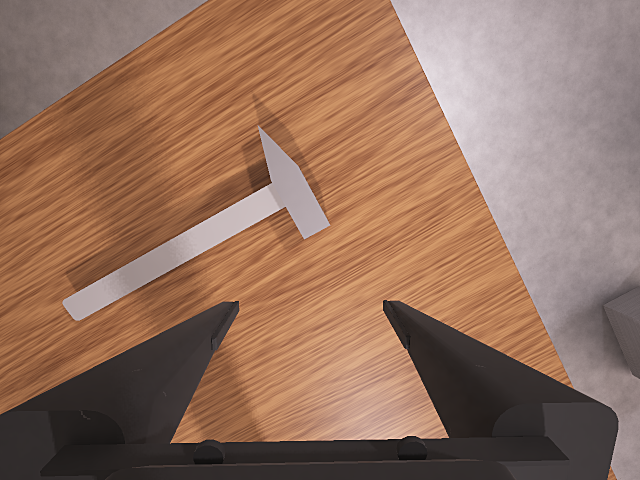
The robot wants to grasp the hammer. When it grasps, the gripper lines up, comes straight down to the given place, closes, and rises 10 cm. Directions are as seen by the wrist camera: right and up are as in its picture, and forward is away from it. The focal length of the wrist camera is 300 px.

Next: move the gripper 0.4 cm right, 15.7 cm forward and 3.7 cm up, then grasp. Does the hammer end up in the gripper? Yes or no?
No

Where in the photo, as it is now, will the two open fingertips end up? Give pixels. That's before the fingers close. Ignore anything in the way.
(286, 232) and (353, 232)

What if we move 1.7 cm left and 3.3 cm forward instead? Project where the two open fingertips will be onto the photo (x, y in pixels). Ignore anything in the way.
(224, 293) and (341, 292)

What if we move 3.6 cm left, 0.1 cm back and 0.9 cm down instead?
(158, 325) and (303, 324)

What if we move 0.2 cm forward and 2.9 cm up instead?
(240, 240) and (381, 240)

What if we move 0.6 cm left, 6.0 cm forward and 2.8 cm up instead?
(254, 242) and (354, 242)
